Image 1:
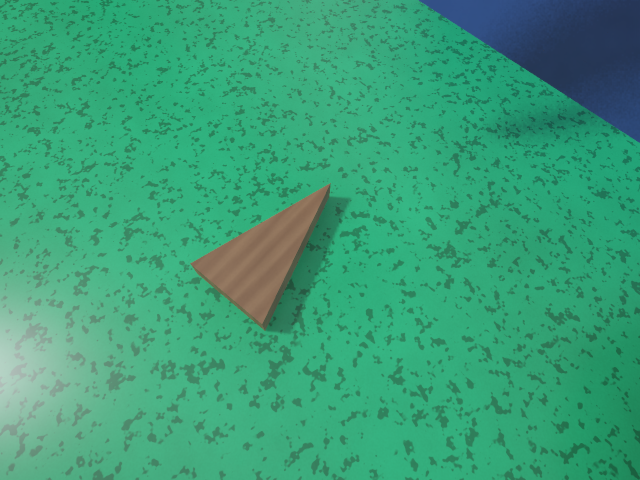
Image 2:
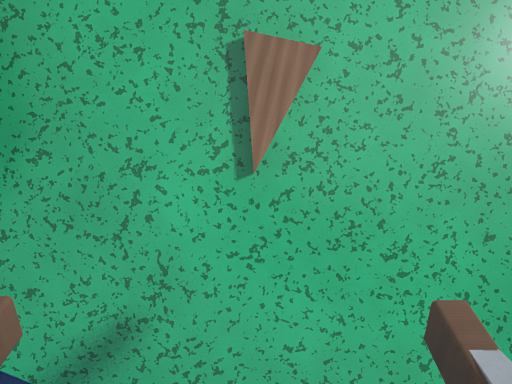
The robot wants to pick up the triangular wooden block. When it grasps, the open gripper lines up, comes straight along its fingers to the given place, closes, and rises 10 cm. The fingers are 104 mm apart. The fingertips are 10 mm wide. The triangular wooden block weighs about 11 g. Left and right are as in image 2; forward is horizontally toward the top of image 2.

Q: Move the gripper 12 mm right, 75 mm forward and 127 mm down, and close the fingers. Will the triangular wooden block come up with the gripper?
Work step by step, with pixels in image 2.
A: Open fingertips: (170, 95) and (361, 96)
Their height above the table: 7 mm
Way in: clear.
The fingers overlap it by 8 mm from their tips.
Width at the pads: 28 mm
Once gripped, the pads press on it about 15° from head-on.
Weight: about 11 g
Center of mass: (272, 86)
The pads can hold that.
Answer: Yes.
